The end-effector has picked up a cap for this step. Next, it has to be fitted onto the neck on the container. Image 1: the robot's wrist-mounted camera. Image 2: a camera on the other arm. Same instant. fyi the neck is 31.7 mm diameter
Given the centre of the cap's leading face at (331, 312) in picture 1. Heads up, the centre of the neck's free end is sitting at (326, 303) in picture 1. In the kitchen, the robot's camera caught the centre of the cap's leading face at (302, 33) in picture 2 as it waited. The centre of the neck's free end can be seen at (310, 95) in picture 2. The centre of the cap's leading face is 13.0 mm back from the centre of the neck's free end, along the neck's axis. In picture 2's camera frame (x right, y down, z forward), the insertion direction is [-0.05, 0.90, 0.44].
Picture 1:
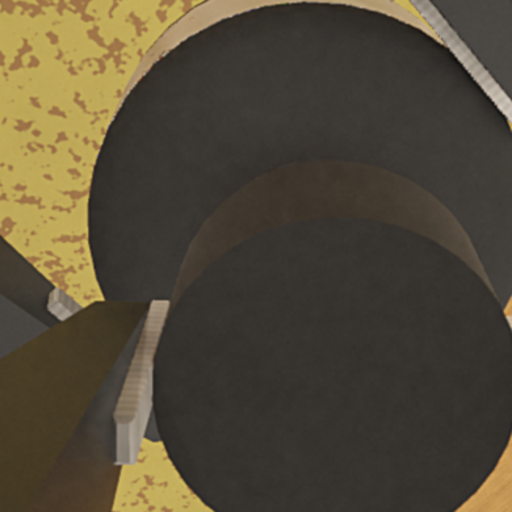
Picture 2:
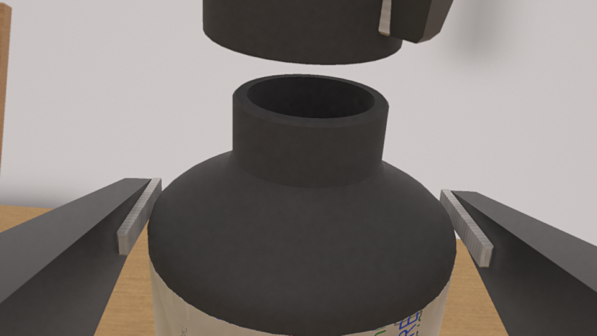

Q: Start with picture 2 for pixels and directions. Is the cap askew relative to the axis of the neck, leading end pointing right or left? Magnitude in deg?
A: Left, 1°
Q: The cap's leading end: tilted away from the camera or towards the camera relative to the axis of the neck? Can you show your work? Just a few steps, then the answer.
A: If it were straight, the cap would be seen about 78° from end-on
It's seen about 75° from end-on
Its tail end leans 78 - 75 = 3° towards the camera, so its leading end points away from the camera
=> Away
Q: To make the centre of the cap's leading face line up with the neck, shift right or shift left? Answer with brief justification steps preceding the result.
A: Leading end at (302, 33), neck at (310, 95)
Gap along the axis ≈ 13.0 mm
Pushed straight on, it lands at (299, 100)
Its miss has a component of 11.5 px left
Scale that way ≈ 5.01 px/mm
Offset = 11.5 / 5.01 = 2.3 mm
=> Right
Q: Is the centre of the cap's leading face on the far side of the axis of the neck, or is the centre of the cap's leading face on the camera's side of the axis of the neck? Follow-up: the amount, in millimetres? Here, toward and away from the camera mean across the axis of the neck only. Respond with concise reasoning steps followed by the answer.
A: Picture 2: leading end at (302, 33), neck at (310, 95)
Picture 1: leading end at (331, 312), neck at (326, 303)
Let g be the gap along the axis, d the offset away from picture 2's camera, and s the offset to the right in picture 2
s ≈ -2.3 mm
In picture 2 it looks 11.3 mm out along the axis: 0.95 g + 0.31 d = 11.3
In picture 1 it looks 1.2 mm out along the axis: 0.39 g + 0.81 d + 0.44 s = 1.2
Solving: g = 13.1 mm, d = -3.6 mm
=> Camera's side, 3.6 mm
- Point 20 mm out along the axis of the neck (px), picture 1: (339, 370)
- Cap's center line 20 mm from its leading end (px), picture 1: (337, 384)
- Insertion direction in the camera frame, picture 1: [-0.10, -0.38, 0.92]
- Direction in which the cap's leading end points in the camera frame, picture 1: [-0.05, -0.35, 0.93]
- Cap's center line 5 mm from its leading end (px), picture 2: (305, 6)
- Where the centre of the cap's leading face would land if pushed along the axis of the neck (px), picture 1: (323, 273)
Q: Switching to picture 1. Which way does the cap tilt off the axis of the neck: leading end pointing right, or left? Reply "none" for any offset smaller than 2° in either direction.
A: Right
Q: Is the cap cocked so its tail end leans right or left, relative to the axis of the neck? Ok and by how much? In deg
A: Left, 3°
